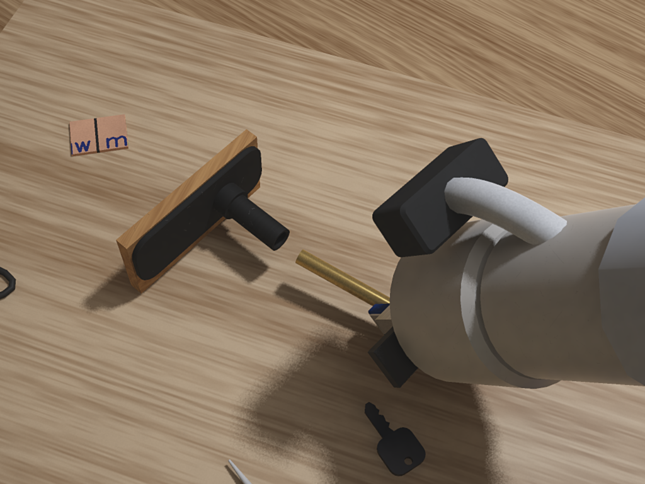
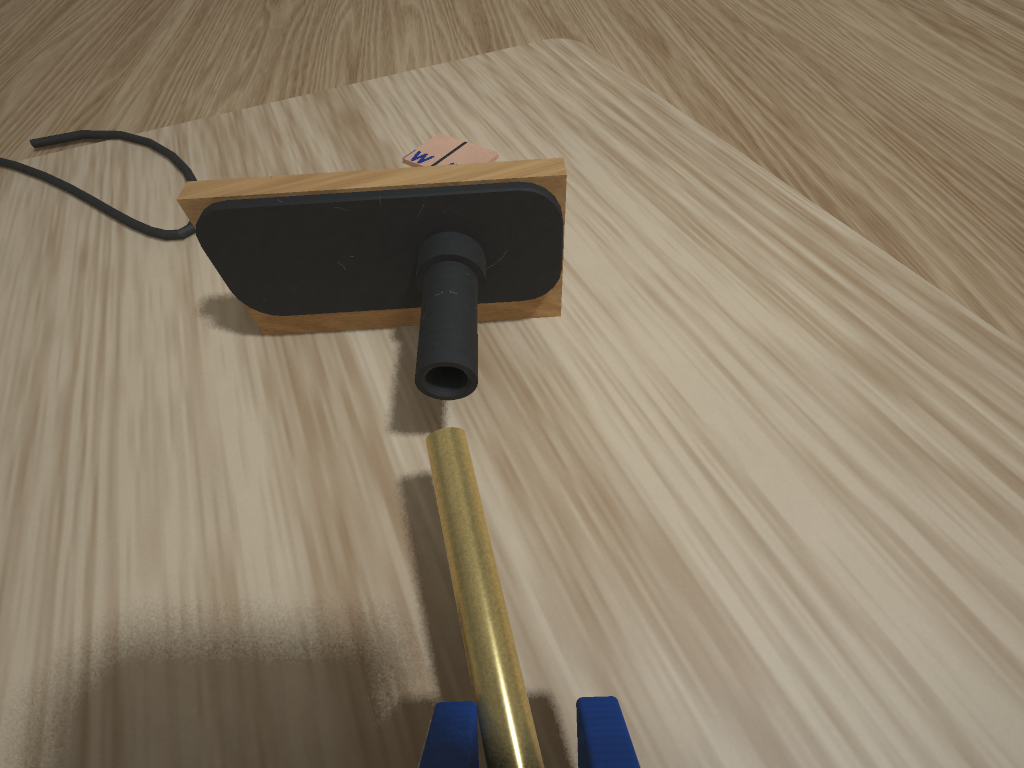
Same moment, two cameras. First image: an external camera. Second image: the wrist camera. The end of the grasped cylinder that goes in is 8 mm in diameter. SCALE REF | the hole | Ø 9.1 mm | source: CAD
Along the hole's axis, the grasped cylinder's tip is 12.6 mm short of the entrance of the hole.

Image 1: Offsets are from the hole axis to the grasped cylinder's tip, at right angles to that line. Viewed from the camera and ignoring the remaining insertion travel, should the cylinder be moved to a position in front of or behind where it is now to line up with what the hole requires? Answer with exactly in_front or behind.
in_front
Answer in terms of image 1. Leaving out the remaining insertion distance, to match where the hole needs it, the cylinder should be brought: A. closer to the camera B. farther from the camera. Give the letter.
A
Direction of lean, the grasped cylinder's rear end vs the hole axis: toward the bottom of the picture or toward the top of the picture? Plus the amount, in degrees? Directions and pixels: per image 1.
9 degrees up
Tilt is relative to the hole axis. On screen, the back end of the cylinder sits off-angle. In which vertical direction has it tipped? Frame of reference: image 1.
Up
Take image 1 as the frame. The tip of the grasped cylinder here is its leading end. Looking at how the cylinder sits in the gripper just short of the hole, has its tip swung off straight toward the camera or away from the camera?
Its tip has swung 10° toward the camera.
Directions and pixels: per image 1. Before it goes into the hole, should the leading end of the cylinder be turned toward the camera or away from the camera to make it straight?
away
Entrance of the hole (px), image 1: x=280, y=240
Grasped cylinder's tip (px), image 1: x=299, y=256
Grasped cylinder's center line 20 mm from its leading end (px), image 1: x=333, y=275
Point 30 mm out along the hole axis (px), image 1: x=325, y=274
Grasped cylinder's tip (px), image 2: x=445, y=437
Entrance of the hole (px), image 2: x=446, y=382
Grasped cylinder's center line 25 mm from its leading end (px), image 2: x=472, y=562
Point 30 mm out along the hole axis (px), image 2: x=440, y=517
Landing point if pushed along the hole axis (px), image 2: x=447, y=387
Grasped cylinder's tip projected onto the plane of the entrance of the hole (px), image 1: x=280, y=241
